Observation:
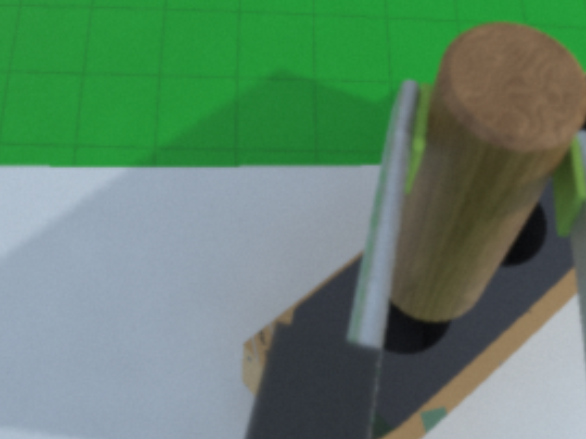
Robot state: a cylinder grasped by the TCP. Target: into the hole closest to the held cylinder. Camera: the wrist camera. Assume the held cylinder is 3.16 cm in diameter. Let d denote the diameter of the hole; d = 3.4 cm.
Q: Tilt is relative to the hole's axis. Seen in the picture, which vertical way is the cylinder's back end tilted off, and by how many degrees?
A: Up, 6°

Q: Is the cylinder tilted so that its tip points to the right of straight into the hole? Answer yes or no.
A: yes

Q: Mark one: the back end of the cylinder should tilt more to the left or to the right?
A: right

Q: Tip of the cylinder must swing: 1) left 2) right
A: 1
